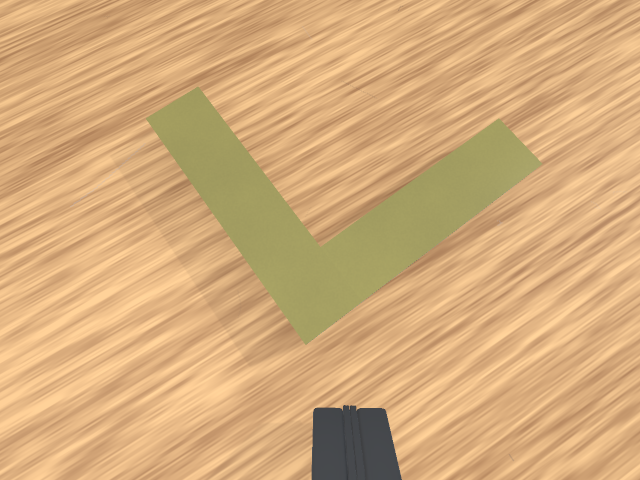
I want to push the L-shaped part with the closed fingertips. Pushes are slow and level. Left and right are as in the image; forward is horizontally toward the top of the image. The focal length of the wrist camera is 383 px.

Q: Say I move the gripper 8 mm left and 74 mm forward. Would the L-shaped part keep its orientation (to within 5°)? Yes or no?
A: No

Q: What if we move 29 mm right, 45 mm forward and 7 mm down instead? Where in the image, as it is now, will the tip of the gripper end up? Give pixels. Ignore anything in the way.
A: (421, 284)

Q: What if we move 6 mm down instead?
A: (347, 414)

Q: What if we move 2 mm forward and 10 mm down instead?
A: (346, 406)
